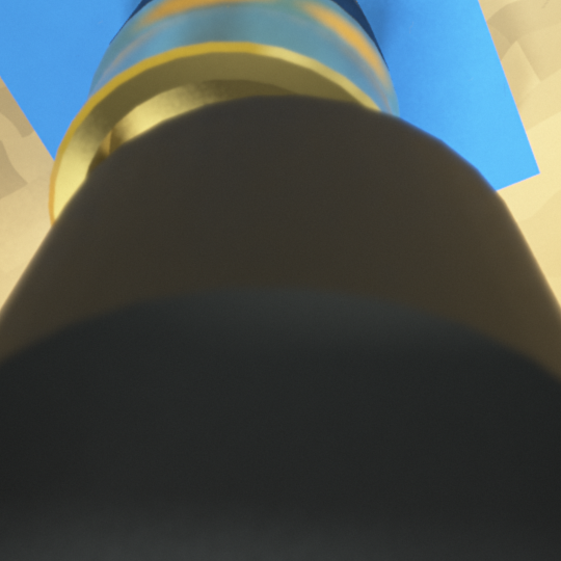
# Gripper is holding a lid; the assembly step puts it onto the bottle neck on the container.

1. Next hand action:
Shift the lid 7 mm left and 1 mm closer to the camera. Then push it straight on.
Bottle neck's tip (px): (233, 224)
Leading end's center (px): (285, 327)
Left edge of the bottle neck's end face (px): (54, 215)
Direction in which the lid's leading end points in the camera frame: [0.03, -0.41, 0.91]
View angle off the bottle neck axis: 29°
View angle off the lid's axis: 36°
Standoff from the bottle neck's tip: 20 mm
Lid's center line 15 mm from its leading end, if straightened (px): (287, 434)
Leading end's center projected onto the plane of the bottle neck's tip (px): (284, 231)
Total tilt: 2°
